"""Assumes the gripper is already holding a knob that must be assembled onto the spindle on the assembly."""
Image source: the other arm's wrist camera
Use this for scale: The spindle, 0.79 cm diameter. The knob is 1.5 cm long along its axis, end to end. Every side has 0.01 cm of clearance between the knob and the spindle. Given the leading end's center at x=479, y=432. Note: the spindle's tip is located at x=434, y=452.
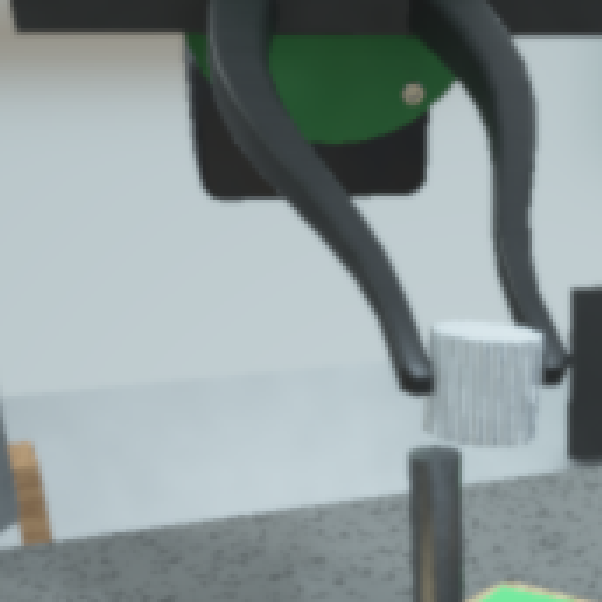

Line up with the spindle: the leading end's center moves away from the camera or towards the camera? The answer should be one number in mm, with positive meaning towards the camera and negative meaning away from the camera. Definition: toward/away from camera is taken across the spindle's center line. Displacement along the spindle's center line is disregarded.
+7.3
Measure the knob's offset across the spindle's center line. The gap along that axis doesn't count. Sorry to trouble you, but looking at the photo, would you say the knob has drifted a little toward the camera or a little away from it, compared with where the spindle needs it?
away
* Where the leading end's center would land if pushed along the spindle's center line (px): x=479, y=438
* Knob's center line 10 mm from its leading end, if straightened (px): x=478, y=365
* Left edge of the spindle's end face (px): x=407, y=453
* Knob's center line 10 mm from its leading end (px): x=484, y=365
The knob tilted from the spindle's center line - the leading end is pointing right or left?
Left
